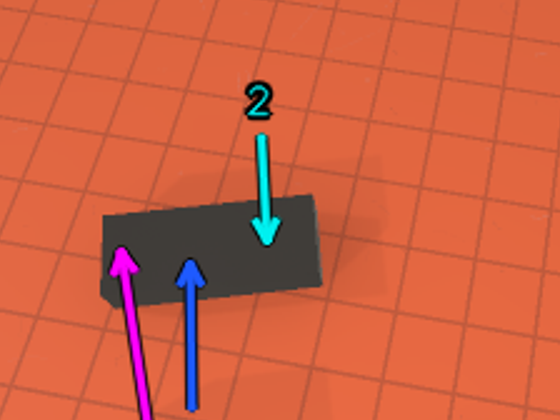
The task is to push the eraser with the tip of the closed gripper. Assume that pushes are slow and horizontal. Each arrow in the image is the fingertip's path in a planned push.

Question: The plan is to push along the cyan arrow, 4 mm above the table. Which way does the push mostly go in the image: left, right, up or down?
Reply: down

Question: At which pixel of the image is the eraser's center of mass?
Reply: (214, 251)

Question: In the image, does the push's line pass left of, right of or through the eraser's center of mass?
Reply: Right of it

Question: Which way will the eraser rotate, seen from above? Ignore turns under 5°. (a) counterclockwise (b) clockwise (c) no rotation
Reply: b
